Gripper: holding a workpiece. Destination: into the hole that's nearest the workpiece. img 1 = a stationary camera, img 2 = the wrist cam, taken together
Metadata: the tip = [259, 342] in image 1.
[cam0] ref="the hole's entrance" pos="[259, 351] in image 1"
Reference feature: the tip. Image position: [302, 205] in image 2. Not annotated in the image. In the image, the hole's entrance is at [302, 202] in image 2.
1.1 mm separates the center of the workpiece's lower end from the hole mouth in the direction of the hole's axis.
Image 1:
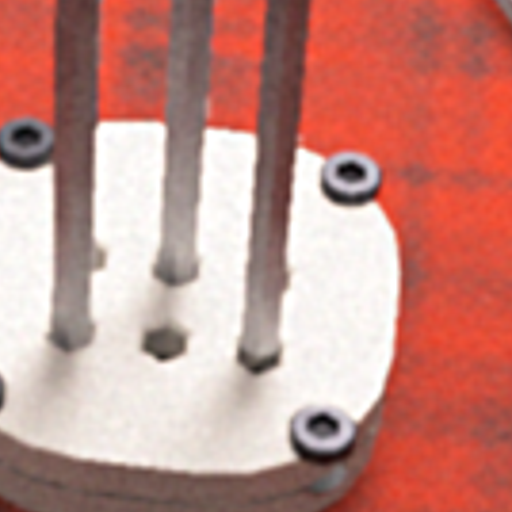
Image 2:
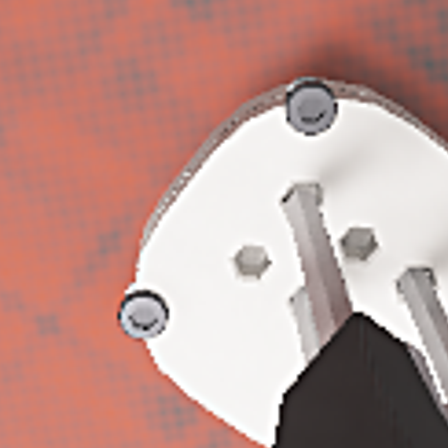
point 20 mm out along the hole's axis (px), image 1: [273, 201]
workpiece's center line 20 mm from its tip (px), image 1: [272, 191]
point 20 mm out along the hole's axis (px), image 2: [318, 258]
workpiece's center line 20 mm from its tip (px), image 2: [319, 263]
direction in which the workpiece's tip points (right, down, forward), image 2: [-0.01, -0.34, 0.94]
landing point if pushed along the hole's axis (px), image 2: [301, 202]
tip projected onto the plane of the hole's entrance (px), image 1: [259, 350]
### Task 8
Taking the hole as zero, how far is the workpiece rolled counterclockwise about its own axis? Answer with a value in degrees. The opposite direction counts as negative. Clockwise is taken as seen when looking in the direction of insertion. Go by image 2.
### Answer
0
